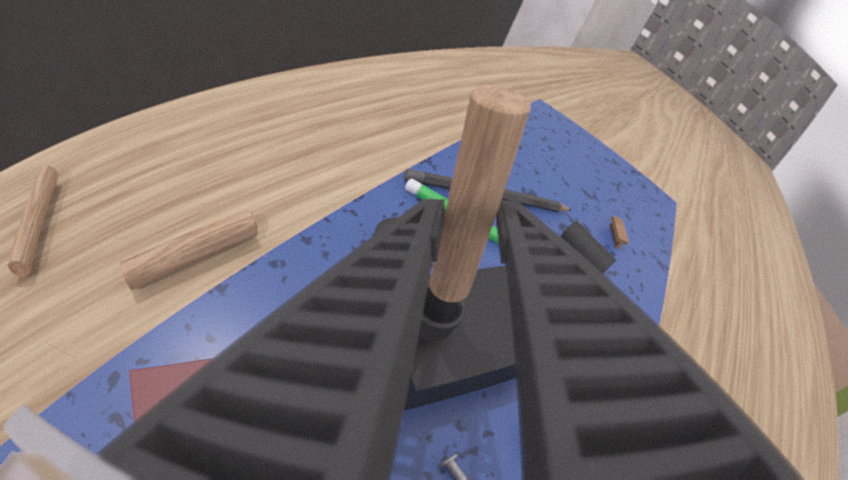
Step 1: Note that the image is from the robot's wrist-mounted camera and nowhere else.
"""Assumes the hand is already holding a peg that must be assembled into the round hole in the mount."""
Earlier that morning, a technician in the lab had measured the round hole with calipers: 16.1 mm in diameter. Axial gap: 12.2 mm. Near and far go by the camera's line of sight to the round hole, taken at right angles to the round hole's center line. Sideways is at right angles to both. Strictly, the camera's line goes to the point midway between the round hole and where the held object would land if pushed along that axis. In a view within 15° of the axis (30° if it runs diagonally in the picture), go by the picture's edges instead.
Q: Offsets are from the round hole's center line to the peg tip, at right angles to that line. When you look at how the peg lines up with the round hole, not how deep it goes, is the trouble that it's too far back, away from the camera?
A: No

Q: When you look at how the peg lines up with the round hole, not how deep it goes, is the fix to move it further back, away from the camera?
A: Yes

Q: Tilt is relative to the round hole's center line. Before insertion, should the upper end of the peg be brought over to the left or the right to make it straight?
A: right

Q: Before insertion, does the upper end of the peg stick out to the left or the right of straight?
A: left

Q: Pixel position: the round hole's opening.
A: x=439, y=303

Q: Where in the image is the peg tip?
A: x=449, y=286

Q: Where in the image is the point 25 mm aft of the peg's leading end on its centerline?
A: x=463, y=236

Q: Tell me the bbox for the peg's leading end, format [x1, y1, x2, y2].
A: [431, 272, 467, 301]

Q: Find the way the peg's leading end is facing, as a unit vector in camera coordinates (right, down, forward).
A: [-0.13, 0.69, 0.71]

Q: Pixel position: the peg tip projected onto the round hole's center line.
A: x=451, y=285

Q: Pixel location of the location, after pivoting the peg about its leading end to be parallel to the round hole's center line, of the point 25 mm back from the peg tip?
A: x=478, y=241

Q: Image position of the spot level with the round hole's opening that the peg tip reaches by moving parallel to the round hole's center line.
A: x=438, y=303
